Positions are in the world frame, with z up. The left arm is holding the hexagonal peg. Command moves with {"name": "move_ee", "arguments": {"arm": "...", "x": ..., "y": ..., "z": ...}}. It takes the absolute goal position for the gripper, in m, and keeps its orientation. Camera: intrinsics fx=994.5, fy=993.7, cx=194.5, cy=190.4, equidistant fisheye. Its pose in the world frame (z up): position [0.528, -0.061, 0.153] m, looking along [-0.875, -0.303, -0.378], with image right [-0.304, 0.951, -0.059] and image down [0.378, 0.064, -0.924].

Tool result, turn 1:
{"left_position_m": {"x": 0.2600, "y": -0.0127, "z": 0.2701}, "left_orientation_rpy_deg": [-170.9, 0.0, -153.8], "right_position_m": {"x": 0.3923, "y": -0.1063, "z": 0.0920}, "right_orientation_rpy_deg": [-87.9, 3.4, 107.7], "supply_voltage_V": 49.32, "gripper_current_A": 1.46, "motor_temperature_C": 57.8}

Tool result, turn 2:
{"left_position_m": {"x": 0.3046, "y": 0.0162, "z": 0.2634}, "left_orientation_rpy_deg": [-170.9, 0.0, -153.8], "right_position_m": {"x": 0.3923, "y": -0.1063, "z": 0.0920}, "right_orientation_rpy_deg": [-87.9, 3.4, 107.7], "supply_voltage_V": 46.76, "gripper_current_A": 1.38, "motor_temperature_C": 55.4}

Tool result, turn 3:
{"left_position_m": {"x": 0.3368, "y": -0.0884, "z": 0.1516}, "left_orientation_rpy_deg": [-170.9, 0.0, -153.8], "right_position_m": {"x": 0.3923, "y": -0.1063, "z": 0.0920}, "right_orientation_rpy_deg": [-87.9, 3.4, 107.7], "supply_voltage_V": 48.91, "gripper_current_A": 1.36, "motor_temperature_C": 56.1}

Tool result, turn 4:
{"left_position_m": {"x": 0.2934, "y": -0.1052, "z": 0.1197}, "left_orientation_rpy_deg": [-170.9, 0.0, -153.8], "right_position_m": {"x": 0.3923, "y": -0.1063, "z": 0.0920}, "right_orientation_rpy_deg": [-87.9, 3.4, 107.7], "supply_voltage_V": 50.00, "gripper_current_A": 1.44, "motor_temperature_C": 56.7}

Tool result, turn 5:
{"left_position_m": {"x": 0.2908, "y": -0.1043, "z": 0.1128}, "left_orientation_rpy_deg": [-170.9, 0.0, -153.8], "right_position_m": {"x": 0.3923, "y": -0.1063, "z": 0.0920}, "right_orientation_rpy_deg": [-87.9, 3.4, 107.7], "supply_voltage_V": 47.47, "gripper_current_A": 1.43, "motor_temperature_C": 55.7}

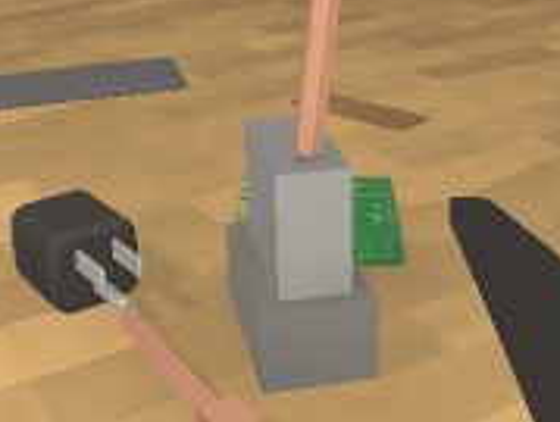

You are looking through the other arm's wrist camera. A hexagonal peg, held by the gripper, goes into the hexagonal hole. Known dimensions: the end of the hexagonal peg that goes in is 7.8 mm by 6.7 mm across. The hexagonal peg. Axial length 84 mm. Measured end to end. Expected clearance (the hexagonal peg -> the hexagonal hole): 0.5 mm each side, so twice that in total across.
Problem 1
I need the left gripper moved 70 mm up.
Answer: {"name": "move_ee", "arguments": {"arm": "left", "x": 0.2908, "y": -0.1043, "z": 0.1828}}
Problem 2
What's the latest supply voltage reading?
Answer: 47.47 V
